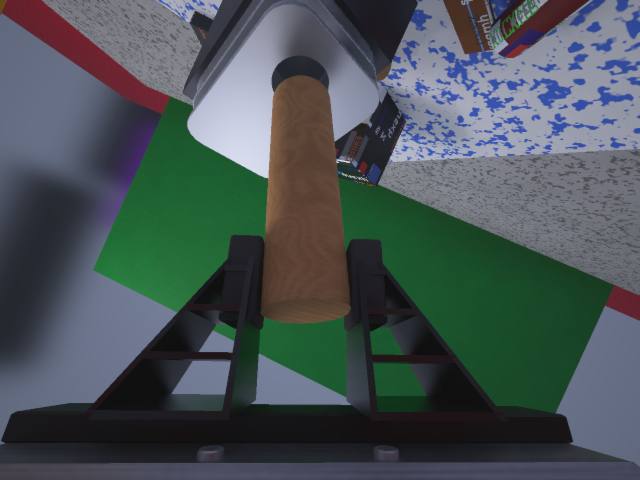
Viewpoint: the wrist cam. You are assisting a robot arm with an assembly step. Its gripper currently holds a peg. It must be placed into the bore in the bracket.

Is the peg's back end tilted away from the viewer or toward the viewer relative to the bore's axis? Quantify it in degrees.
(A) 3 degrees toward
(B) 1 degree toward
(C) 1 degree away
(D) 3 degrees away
A

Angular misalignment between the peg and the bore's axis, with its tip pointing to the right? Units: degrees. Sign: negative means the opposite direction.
-1

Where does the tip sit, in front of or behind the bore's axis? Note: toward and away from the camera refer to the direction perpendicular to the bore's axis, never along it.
behind

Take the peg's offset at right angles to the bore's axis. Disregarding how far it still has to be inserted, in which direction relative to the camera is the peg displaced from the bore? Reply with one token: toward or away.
away

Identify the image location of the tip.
[301, 103]

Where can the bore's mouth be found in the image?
[300, 84]

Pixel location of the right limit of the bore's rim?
[329, 86]

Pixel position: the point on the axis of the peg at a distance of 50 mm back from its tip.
[303, 192]

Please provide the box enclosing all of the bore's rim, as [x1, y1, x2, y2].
[271, 55, 329, 109]

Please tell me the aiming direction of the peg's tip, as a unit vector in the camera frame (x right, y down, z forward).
[-0.05, -0.87, 0.49]

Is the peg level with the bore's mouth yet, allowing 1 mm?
no

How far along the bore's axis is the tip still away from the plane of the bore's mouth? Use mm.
12 mm

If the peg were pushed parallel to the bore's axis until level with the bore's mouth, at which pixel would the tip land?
[302, 86]

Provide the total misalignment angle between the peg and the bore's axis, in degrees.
3 degrees
